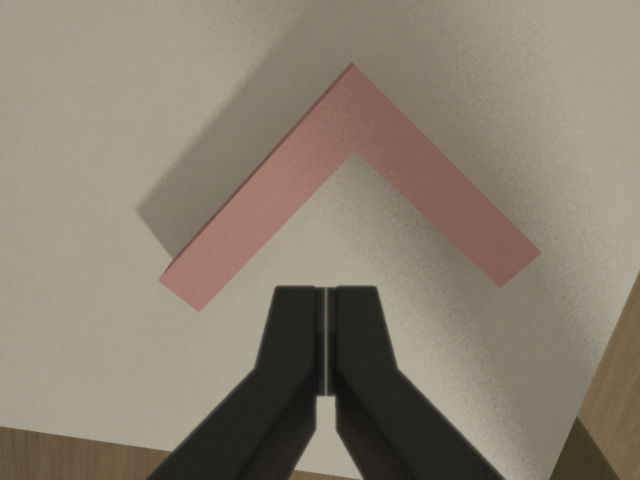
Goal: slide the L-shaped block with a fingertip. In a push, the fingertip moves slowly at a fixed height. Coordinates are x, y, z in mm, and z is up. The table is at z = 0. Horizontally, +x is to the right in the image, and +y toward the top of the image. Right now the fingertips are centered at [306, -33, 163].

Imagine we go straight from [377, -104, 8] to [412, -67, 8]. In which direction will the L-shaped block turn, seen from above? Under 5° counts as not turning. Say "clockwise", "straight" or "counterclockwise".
counterclockwise
